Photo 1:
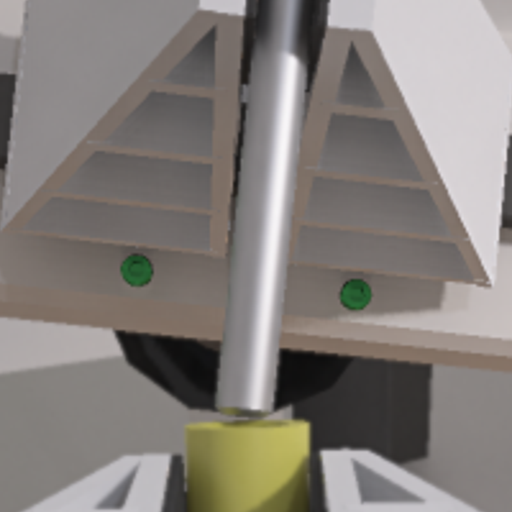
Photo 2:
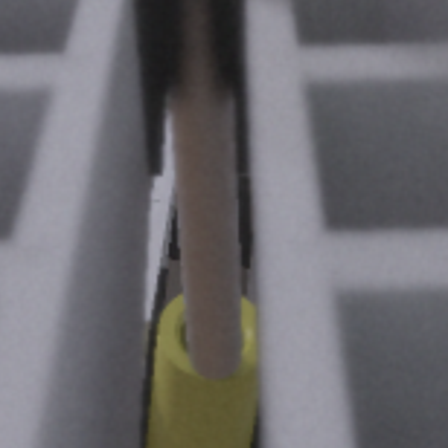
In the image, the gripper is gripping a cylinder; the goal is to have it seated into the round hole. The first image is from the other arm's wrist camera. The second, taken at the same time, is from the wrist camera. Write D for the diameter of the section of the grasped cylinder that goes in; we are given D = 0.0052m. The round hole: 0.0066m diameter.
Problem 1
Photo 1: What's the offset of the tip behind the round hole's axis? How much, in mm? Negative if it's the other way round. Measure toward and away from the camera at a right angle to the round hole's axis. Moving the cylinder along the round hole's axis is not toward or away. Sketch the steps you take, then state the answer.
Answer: Photo 1: tip at (243,416), round hole at (246,424)
Photo 2: tip at (215,357), round hole at (213,331)
Let g be the gap along the axis, d the offset away from photo 1's camera, and s the offset to the right in photo 1
s ≈ -0.3 mm
In photo 1 it looks 0.7 mm out along the axis: 1.0 g + 0.07 d = 0.7
In photo 2 it looks -2.2 mm out along the axis: 0.65 g - 0.75 d - 0.07 s = -2.2
Solving: g = 0.5 mm, d = 3.4 mm
Answer: +3.4
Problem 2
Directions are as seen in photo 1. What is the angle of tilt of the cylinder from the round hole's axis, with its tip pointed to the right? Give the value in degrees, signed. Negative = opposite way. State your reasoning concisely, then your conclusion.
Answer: Tip at (243,416)
30 mm back along its center line: (276,95)
If it were straight, that would be at (234,80)
The difference has a component of 42.5 px to the right
At about 11.0 px/mm, that's 42.5 / 11.0 = 3.9 mm
Its rear end leans asin(3.9 / 30) = 7° that way, so its tip points to the left
Answer: -7
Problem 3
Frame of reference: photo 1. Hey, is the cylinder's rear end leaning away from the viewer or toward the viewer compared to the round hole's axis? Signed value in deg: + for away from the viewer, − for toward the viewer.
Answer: +6
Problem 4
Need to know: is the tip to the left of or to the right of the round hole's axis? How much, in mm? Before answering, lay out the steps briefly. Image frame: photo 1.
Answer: Tip at (243,416), round hole at (246,424)
Gap along the axis ≈ 0.5 mm
Pushed straight in, it lands at (243,421)
Its miss has a component of 2.8 px to the left
Scale that way ≈ 11.09 px/mm
Offset = 2.8 / 11.09 = 0.3 mm
Answer: 0.3 mm left
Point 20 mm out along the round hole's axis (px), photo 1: (240,193)
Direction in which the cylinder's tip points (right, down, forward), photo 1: [-0.10, 0.99, -0.02]
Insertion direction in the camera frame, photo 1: [0.03, 1.00, 0.09]
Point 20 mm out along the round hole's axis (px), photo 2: (234,174)
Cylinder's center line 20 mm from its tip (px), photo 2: (207,214)
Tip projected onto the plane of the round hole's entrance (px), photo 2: (215,360)
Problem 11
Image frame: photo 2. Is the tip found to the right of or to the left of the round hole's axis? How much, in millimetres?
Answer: 0.6 mm right
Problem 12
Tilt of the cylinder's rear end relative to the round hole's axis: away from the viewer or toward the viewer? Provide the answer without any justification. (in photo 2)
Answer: Toward
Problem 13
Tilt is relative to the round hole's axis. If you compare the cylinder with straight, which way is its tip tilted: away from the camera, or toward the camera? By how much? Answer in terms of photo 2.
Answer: Away from the camera, 7 degrees
